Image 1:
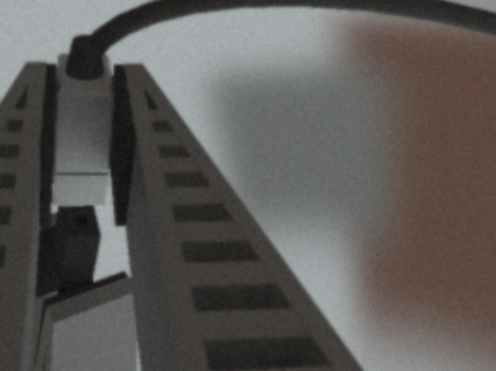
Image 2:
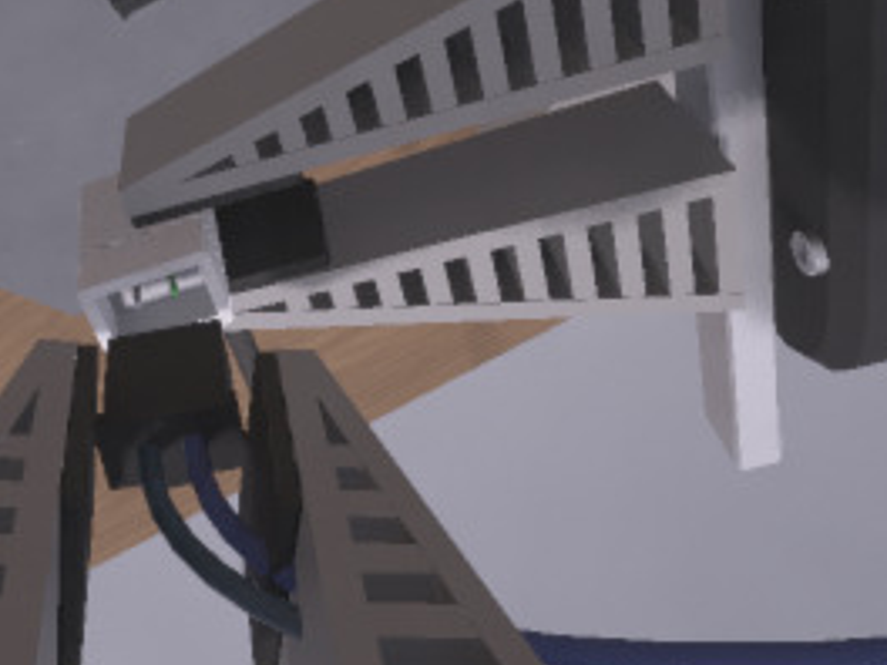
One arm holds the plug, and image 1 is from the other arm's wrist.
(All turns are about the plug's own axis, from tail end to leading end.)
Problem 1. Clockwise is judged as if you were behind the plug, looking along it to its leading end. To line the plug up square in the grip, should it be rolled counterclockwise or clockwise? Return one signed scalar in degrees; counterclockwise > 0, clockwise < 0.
-15
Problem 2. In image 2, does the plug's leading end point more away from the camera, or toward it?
away
